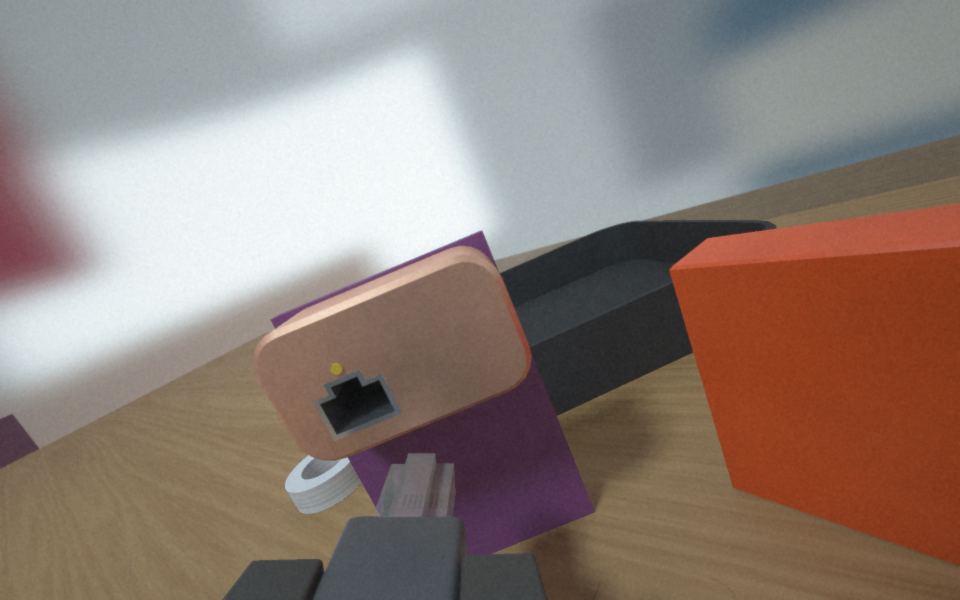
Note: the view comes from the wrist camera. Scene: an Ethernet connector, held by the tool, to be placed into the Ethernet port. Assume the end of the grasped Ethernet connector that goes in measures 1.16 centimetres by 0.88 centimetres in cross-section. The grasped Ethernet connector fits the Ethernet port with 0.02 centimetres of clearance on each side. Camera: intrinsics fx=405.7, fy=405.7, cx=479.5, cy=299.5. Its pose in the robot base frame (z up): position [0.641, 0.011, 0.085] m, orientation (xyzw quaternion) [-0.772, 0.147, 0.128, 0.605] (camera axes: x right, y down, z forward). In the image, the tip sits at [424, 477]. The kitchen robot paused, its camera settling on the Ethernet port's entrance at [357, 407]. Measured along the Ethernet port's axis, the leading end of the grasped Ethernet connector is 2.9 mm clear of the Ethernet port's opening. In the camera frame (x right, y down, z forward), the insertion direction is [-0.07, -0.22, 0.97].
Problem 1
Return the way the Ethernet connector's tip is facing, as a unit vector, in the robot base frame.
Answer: [0.11, 0.99, 0.01]

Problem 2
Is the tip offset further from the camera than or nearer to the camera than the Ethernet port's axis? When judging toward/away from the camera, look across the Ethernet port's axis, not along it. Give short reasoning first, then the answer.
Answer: Tip at [424, 477], Ethernet port at [357, 407]
Gap along the axis ≈ 2.9 mm
Pushed straight in, it lands at [425, 468]
Its miss has a component of 46.5 px further from the camera
Scale that way ≈ 4.74 px/mm
Offset = 46.5 / 4.74 = 9.8 mm
Answer: Further

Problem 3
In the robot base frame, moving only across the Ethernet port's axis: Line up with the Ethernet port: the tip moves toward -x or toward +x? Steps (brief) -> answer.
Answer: Move to the right ≈ -15.1 mm, along [0.79, 0.00, -0.61]
Move further from the camera ≈ -9.8 mm, along [-0.61, 0.00, -0.79]
x: -15.1 × 0.79 + -9.8 × -0.61 = -6.0 mm
Answer: -x

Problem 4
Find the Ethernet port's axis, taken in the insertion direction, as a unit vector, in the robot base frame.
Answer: [0.00, 1.00, 0.00]

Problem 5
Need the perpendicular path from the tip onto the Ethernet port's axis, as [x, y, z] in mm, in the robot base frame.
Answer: [-6.1, 0.0, 16.9]

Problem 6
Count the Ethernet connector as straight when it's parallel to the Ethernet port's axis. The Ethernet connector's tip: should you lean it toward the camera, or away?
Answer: away

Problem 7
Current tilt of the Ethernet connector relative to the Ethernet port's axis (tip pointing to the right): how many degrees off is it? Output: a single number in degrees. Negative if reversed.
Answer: 5

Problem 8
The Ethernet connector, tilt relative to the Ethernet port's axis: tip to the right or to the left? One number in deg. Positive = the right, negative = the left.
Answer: 5

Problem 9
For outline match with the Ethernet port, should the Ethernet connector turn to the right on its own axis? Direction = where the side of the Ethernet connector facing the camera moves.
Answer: No

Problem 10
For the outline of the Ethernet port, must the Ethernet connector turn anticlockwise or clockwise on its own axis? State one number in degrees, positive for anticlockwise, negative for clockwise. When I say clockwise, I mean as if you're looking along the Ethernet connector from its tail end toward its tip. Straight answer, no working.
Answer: 20

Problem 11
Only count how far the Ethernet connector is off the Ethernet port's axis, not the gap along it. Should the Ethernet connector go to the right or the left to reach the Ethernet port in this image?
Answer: The left

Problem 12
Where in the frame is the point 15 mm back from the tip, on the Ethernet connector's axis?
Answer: [408, 545]

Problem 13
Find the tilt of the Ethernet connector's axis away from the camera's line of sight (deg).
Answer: 40

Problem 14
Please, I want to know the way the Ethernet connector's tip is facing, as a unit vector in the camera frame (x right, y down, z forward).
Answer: [0.03, -0.27, 0.96]

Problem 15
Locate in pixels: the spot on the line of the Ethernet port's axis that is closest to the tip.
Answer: [354, 415]
